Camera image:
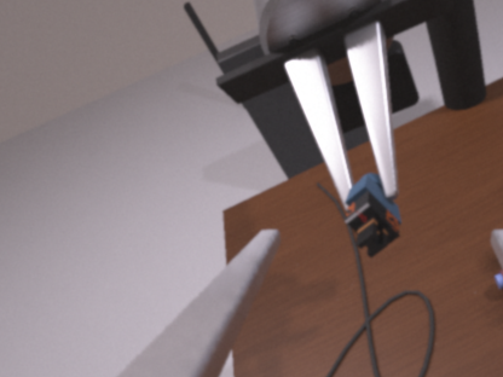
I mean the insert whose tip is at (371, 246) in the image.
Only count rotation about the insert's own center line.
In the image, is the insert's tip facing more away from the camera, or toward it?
toward
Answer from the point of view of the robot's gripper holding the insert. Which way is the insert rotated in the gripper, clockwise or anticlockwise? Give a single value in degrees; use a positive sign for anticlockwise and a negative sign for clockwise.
-20
